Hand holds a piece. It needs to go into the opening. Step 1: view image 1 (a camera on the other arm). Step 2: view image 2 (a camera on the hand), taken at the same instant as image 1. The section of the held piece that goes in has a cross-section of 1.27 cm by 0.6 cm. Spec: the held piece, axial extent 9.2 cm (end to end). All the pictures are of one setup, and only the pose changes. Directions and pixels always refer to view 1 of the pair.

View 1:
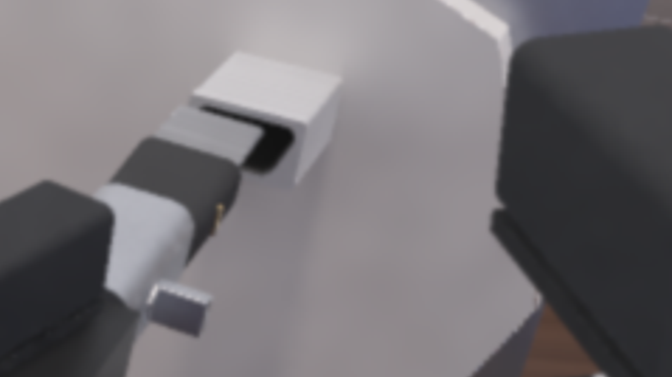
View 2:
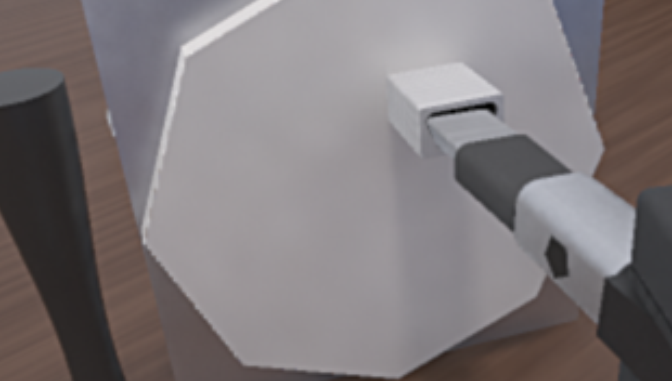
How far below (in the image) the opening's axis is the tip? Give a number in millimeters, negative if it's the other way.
-2
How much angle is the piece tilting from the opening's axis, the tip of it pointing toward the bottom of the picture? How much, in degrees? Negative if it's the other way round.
0
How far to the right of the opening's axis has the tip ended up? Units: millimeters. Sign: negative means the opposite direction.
-3

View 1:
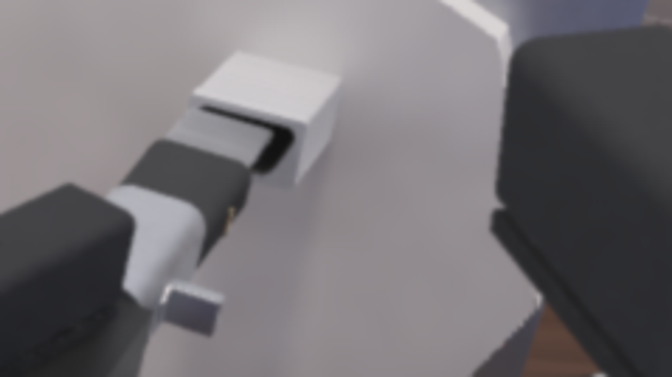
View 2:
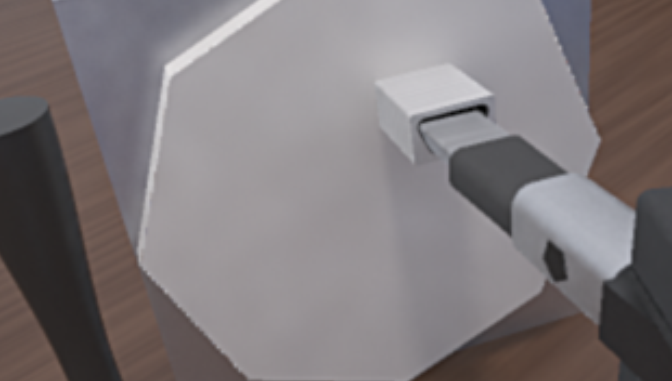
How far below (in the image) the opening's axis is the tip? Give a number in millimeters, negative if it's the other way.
-1
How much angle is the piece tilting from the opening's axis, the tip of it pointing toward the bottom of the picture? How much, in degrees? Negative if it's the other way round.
0
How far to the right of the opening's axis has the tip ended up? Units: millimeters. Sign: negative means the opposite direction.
-2

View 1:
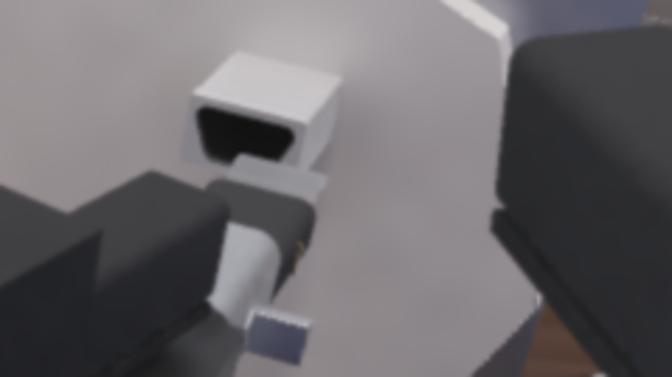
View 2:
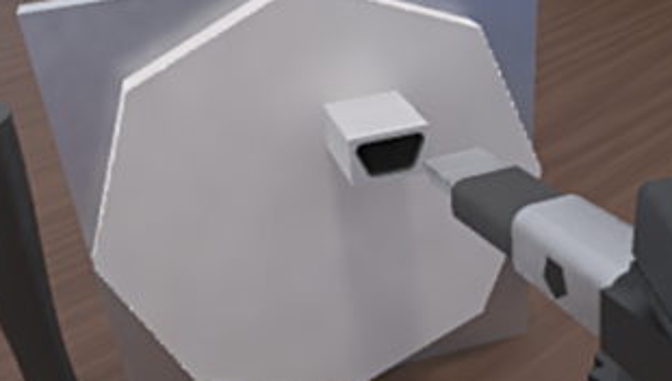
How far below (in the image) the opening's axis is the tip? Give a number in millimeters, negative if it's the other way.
0
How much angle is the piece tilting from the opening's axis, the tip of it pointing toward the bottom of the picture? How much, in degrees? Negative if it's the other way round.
6
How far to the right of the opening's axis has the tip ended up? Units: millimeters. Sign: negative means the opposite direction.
9

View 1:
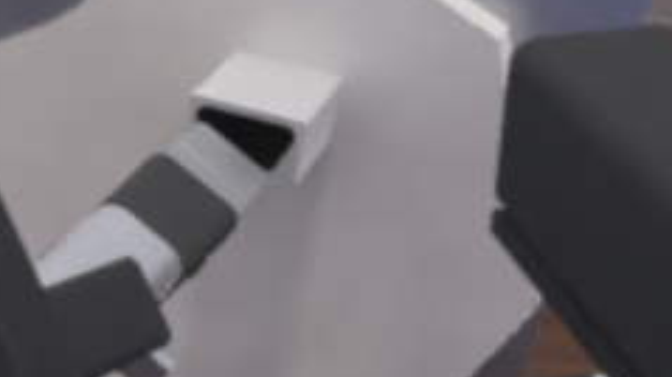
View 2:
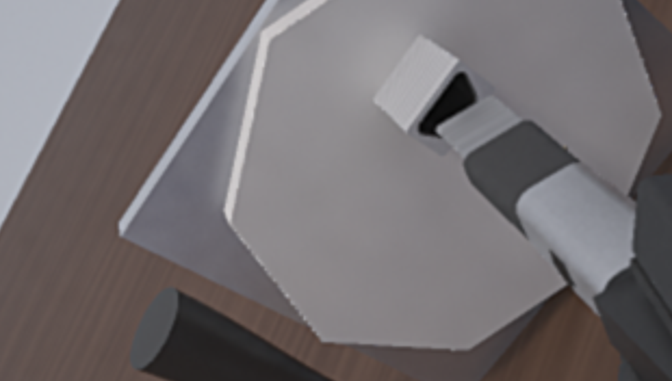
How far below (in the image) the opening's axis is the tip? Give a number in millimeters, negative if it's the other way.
0
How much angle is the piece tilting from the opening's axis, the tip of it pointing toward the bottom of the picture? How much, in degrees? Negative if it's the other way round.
0
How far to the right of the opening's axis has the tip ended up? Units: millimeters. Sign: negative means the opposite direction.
0
